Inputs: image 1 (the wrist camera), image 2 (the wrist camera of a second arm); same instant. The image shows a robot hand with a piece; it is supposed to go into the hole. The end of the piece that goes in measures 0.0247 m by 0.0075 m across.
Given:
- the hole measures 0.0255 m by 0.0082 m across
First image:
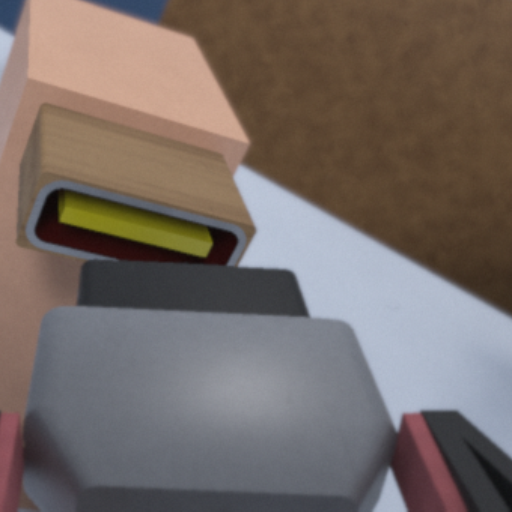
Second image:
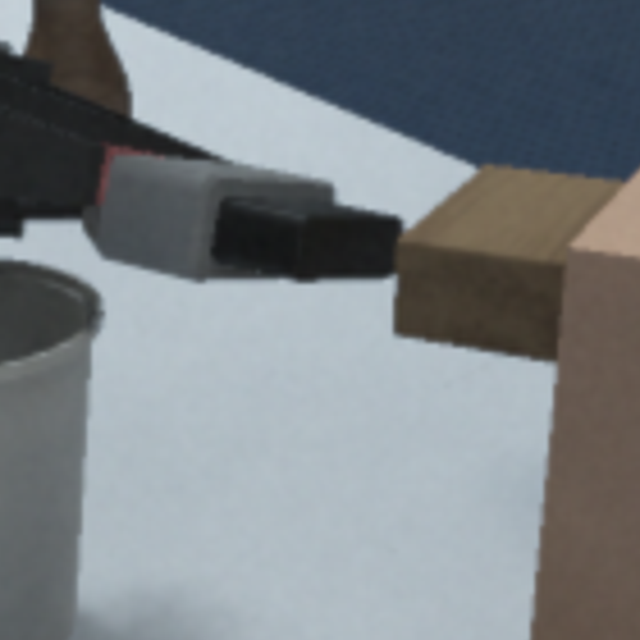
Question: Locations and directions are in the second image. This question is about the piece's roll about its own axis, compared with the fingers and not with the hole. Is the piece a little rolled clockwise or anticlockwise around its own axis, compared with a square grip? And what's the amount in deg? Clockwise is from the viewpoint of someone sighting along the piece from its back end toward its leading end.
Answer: Clockwise, 3 degrees
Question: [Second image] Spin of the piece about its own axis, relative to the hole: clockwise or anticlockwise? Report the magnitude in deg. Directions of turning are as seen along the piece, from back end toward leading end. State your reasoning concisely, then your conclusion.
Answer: Across its leading end, its midline runs from (346, 281) to (359, 215)
Matched to the hole, that would run from (351, 280) to (354, 216)
So it's rolled about 17° anticlockwise
=> Anticlockwise, 17 degrees
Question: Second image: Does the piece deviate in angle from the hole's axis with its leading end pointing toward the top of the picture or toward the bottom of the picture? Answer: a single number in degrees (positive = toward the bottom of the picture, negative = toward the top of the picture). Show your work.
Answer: Leading end at (352, 248)
30 mm back along its center line: (139, 201)
If it were straight, that would be at (122, 213)
The difference has a component of 14.8 px toward the top of the picture
At about 8.39 px/mm, that's 14.8 / 8.39 = 1.8 mm
Its back end leans asin(1.8 / 30) = 3° that way, so its leading end points toward the bottom of the picture
=> +3
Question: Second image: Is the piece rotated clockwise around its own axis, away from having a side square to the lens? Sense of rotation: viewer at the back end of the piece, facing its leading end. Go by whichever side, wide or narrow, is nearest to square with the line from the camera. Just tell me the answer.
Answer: Yes
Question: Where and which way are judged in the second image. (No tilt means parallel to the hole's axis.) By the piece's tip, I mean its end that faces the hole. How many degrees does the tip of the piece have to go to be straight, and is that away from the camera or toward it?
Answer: 6°, away from the camera
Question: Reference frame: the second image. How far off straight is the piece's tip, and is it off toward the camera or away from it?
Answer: 6°, toward the camera
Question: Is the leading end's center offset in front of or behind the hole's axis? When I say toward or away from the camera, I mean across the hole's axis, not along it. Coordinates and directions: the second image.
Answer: In front
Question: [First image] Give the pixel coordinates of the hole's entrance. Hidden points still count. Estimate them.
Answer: (138, 236)
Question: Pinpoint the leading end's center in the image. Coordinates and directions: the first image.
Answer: (186, 289)
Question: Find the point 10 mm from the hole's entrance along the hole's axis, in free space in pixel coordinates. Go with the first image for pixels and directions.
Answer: (149, 288)
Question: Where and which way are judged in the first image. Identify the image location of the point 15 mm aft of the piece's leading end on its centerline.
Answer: (197, 384)
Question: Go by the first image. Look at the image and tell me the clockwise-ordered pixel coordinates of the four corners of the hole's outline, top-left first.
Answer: (50, 184), (243, 234), (217, 283), (29, 239)
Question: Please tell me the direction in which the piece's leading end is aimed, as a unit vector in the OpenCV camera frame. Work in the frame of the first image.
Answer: [0.00, -0.44, 0.90]
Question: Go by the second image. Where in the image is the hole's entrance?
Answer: (441, 247)
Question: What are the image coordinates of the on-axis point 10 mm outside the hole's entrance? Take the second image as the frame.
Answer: (359, 234)
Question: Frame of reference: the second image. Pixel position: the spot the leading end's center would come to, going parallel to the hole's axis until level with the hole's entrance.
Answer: (426, 259)
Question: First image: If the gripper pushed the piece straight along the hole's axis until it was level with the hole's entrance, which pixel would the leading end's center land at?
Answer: (174, 244)
